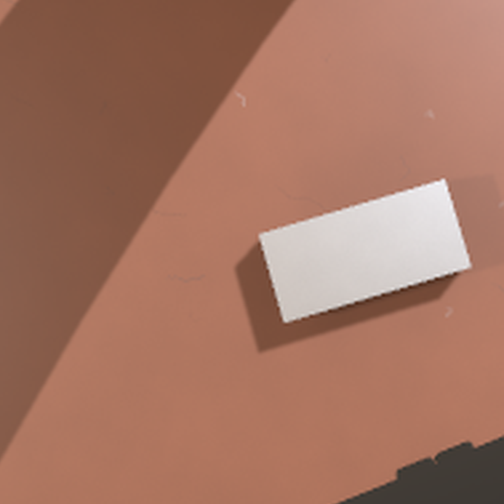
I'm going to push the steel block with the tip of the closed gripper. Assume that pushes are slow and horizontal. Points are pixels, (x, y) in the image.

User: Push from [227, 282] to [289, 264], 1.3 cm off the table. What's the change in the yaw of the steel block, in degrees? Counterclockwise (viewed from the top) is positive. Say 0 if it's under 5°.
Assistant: 0
